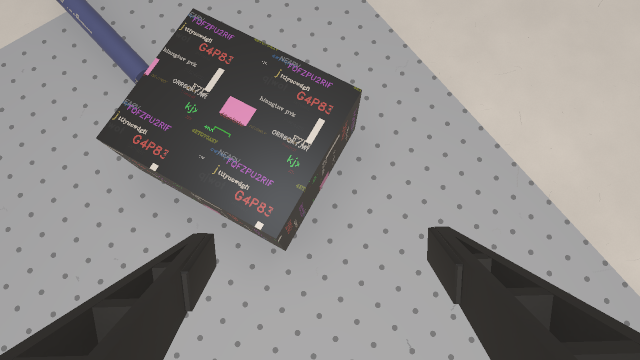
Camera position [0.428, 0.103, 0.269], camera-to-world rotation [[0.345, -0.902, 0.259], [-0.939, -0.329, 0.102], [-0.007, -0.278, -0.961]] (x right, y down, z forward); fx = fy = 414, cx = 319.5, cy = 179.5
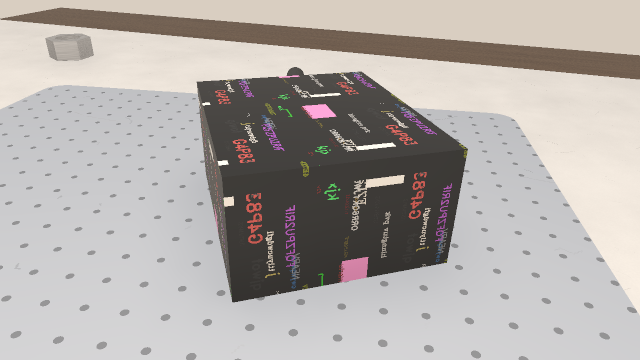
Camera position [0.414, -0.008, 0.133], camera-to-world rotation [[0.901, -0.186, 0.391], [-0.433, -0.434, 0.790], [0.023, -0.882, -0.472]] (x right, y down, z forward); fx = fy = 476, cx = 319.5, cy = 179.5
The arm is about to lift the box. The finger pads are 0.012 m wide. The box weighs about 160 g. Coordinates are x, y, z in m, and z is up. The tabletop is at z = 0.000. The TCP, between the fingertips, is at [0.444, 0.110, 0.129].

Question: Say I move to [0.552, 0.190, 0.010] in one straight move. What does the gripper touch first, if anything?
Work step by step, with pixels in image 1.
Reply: Path of the gripper's tip: [321, 246] to [266, 80]
Height above the table: 0.129 m to 0.010 m
After 0.106 m, a finger hits the box at [206, 134].
Answer: The box

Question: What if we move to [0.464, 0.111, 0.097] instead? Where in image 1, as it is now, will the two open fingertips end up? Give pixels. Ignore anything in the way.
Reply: [252, 211] and [420, 207]

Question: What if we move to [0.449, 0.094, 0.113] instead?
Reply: [271, 255] and [462, 250]

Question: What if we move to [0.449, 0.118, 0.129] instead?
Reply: [200, 225] and [408, 219]

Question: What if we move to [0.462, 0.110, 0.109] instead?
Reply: [247, 211] and [427, 206]

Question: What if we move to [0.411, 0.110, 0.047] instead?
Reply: [229, 330] and [369, 326]

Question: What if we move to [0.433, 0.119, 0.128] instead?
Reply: [179, 270] and [391, 264]

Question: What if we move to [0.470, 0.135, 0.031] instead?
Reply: [235, 211] and [356, 208]
